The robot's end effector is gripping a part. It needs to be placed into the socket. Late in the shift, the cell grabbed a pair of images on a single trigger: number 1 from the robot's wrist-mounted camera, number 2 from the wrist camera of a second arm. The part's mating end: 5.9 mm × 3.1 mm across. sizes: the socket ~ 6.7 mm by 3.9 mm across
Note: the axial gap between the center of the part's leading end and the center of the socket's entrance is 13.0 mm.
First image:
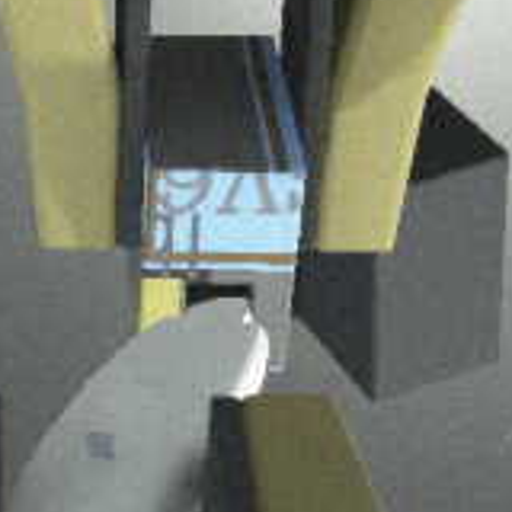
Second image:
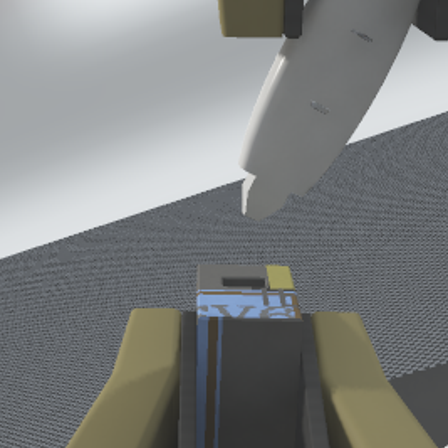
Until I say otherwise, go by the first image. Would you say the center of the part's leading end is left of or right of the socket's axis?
right
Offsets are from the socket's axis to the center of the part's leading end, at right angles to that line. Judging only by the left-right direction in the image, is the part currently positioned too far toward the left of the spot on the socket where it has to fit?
No
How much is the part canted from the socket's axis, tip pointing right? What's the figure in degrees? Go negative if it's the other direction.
26
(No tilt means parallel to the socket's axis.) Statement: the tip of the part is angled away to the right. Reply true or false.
true
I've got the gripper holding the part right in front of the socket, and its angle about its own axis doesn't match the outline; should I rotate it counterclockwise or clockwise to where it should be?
Rotate it 13° clockwise.
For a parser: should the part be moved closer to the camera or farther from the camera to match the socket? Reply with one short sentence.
It should be moved farther from the camera.
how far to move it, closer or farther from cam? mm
farther, 8 mm
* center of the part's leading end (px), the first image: (235, 303)
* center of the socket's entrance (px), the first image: (218, 301)
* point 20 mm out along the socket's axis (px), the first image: (236, 415)
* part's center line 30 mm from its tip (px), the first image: (108, 486)
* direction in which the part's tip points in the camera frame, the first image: [0.45, -0.55, 0.70]
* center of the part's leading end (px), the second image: (250, 217)
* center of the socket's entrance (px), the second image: (244, 282)
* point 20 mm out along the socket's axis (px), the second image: (249, 156)
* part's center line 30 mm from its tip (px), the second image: (353, 27)
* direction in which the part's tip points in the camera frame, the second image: [-0.45, 0.84, 0.31]
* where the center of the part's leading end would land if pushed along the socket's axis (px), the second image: (247, 300)
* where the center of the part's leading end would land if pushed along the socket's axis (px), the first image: (223, 233)
